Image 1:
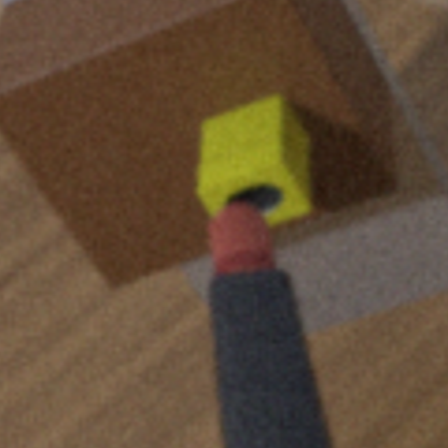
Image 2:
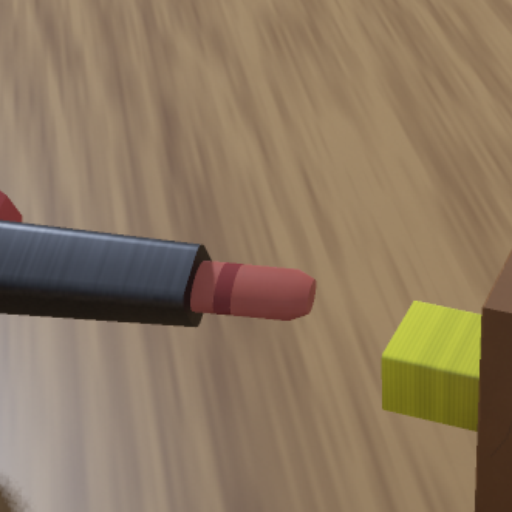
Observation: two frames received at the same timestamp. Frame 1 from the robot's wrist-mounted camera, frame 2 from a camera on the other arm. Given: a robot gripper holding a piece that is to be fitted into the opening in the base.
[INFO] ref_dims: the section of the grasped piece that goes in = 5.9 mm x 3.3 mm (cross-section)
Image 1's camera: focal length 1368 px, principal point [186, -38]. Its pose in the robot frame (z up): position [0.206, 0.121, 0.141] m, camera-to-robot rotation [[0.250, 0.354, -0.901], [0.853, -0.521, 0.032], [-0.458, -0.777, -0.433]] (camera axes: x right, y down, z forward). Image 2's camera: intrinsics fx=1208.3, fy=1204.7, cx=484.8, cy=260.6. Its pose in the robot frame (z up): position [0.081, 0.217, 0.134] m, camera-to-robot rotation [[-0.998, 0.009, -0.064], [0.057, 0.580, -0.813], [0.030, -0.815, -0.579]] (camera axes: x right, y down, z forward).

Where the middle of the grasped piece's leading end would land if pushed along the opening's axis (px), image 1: [239, 155]
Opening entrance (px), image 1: [253, 201]
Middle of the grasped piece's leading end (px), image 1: [236, 212]
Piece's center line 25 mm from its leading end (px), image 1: [267, 400]
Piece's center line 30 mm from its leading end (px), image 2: [39, 270]
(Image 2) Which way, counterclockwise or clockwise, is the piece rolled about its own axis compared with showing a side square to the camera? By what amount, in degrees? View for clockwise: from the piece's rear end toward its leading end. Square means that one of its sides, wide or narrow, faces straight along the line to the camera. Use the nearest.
Counterclockwise, 28°
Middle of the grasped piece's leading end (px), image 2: [311, 296]
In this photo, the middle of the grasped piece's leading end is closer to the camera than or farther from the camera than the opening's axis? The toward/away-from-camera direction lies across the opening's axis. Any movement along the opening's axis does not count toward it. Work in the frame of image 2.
Closer
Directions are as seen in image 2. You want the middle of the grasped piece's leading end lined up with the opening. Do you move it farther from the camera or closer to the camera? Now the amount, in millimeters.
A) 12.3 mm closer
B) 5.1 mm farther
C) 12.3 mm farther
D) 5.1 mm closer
B
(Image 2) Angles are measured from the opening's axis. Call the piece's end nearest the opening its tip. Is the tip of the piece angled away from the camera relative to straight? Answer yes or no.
yes
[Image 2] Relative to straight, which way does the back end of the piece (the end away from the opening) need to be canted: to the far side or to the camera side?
Far side
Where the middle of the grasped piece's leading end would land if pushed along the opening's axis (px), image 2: [394, 314]
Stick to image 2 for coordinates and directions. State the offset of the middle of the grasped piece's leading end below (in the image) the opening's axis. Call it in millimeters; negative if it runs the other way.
-4.0
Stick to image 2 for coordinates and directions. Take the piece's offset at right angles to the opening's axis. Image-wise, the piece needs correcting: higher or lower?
Lower
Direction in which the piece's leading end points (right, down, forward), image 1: [-0.08, -0.48, 0.87]
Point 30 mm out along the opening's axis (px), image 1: [247, 420]
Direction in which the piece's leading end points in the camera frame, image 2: [0.99, 0.09, -0.13]
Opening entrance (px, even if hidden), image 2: [399, 354]
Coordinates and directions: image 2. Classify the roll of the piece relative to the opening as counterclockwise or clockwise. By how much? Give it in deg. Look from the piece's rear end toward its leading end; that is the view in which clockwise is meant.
Clockwise, 24°
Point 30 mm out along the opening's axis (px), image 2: [145, 298]
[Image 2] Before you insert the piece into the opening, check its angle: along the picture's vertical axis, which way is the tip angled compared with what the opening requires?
Up
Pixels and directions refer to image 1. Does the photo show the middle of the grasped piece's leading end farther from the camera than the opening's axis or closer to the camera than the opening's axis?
Closer
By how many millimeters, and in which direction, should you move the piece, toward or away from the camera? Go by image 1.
6.2 mm away from the camera
